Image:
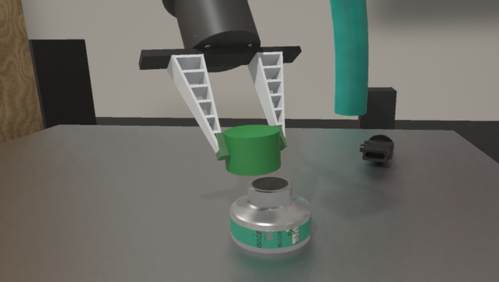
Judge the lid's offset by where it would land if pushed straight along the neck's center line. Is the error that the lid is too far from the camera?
No
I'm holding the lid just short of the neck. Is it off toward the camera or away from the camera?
It's off toward the camera.
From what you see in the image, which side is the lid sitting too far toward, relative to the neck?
The left
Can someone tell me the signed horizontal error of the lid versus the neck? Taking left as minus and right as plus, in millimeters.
-12 mm
